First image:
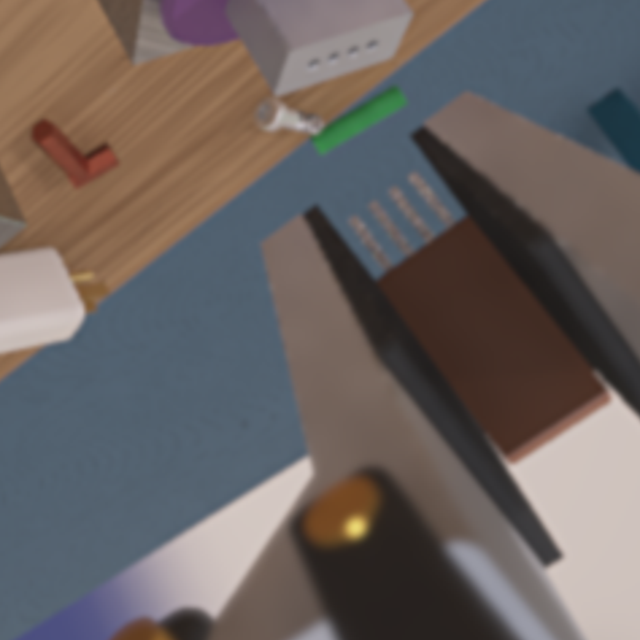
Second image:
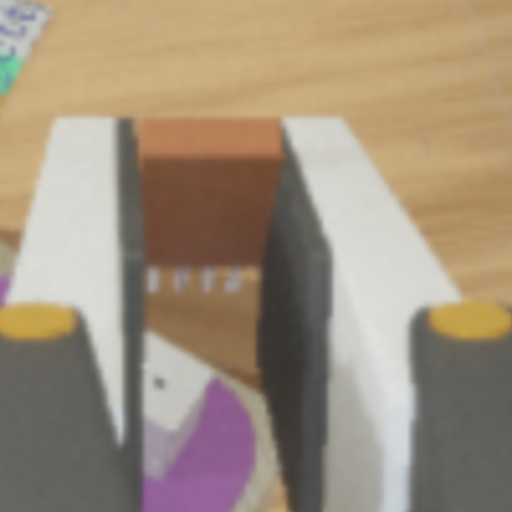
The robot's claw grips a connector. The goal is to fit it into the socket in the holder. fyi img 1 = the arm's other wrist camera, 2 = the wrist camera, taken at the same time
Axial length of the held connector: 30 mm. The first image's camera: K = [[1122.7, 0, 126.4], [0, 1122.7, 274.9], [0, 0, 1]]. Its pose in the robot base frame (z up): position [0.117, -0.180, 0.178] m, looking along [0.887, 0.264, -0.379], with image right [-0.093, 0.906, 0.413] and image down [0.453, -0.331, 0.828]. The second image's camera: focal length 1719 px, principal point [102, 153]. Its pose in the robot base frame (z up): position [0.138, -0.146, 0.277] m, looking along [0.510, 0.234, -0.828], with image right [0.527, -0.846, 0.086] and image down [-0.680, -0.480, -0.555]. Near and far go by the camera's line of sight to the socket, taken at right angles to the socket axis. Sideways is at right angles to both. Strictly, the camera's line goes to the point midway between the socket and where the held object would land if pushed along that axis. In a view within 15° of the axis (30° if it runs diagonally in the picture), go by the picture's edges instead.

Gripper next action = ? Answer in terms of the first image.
Tilt the connector's tail end 5 degrees left and 6 degrees away from the camera, pivoting on its leading end. Roll it 32 degrees clockwise, as seen from its tail end. Shift the connector 5 mm right. Then push it straight in.
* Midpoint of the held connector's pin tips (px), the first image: [382, 197]
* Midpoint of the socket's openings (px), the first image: [343, 54]
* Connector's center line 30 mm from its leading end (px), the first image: [560, 430]
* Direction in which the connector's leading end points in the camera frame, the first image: [-0.44, -0.75, 0.49]
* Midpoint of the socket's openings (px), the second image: [127, 362]
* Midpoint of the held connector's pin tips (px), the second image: [193, 286]
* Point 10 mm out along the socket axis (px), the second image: [137, 315]
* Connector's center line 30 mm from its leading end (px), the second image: [211, 135]
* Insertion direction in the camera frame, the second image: [-0.09, 0.55, 0.83]
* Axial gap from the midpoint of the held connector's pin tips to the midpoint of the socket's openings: 17 mm
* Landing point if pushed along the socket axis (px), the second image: [171, 367]
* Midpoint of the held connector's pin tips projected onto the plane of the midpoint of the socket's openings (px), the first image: [307, 76]
